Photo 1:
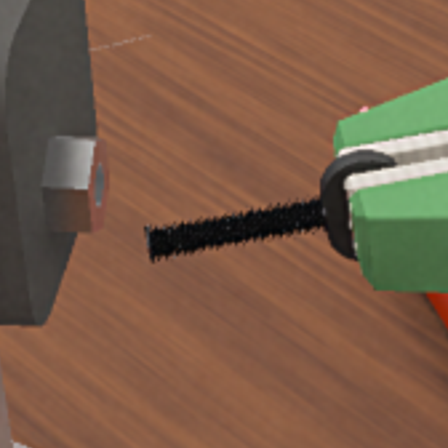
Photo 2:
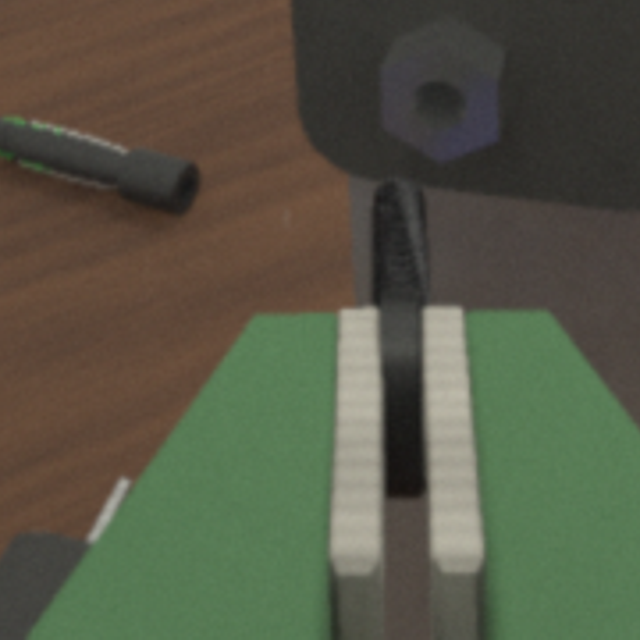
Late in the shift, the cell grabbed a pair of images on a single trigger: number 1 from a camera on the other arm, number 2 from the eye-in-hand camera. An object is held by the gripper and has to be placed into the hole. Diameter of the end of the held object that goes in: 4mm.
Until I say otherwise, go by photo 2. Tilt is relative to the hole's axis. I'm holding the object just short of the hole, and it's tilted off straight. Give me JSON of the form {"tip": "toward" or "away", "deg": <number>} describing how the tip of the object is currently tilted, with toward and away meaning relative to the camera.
{"tip": "away", "deg": 11}
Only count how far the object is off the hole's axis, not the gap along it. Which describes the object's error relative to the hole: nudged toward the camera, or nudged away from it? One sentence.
It's nudged away from the camera.
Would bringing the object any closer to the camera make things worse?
No
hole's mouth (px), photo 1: [99, 185]
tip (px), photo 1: [147, 244]
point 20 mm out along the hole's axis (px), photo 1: [302, 196]
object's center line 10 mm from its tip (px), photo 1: [247, 226]
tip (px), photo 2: [398, 199]
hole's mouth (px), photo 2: [439, 105]
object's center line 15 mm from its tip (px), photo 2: [401, 321]
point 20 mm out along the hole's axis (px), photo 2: [376, 281]
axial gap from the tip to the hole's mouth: 4.9 mm
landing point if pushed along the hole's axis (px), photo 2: [412, 160]
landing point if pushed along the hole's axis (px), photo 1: [99, 242]
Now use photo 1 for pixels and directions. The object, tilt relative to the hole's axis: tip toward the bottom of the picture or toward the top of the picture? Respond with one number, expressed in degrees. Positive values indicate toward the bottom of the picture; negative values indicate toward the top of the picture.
13
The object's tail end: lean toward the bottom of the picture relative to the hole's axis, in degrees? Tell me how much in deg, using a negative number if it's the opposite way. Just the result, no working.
-13
